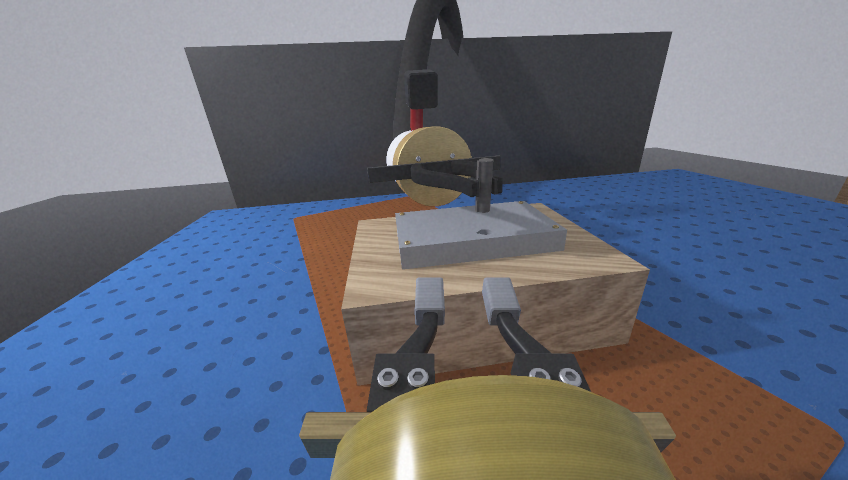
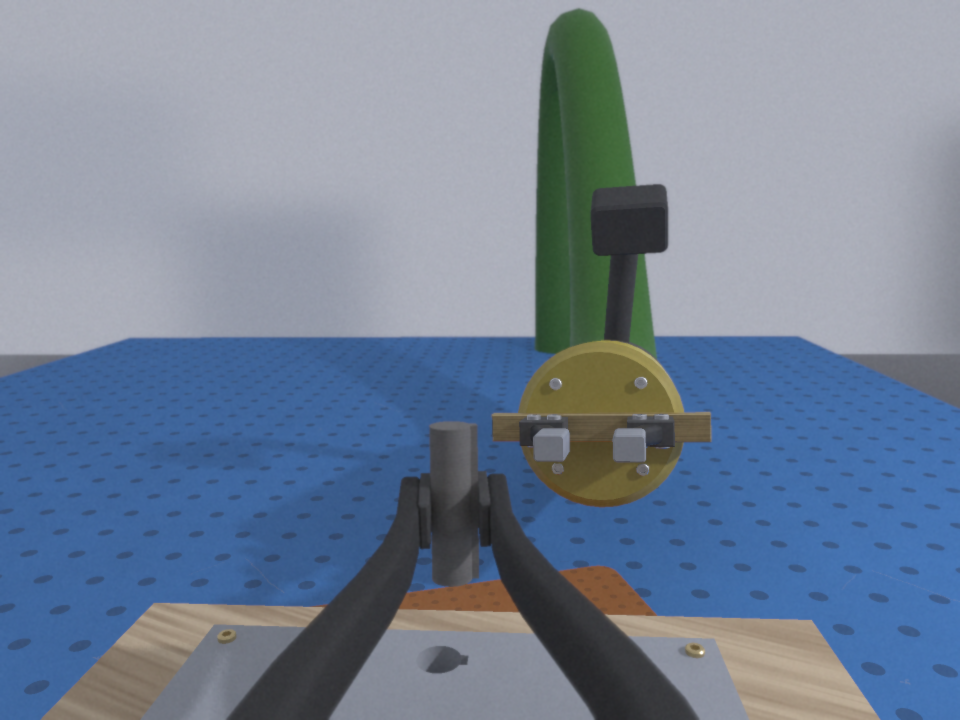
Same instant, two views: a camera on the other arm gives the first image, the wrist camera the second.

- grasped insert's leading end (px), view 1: [483, 210]
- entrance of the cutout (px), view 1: [485, 231]
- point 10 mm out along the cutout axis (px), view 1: [485, 218]
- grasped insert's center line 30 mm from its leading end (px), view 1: [485, 165]
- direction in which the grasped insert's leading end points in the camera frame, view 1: [0.04, 0.87, 0.49]
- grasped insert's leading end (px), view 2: [452, 578]
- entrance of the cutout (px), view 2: [438, 659]
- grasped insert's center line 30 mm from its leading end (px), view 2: [450, 441]
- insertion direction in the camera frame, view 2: [0.01, 0.98, 0.20]
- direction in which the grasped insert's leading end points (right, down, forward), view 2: [0.01, 0.99, 0.12]
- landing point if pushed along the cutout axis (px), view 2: [453, 651]
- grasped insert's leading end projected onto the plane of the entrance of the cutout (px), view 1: [482, 234]
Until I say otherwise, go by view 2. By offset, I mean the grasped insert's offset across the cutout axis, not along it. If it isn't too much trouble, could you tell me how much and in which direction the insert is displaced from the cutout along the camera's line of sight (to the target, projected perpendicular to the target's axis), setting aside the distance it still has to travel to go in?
2.7 mm away from the camera
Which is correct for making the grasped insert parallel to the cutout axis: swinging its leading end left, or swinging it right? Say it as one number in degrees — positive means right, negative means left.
0
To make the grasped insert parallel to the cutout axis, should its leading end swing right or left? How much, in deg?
0°
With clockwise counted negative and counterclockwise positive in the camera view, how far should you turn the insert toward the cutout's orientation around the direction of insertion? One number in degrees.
-13°
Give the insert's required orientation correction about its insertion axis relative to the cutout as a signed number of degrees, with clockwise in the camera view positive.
13°
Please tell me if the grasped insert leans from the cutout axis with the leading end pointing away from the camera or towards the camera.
towards
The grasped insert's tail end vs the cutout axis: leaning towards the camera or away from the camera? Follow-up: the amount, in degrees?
away, 5°
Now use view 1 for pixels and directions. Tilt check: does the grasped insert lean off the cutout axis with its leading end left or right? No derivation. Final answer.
left
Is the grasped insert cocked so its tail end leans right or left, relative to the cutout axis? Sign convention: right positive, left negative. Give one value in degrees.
2
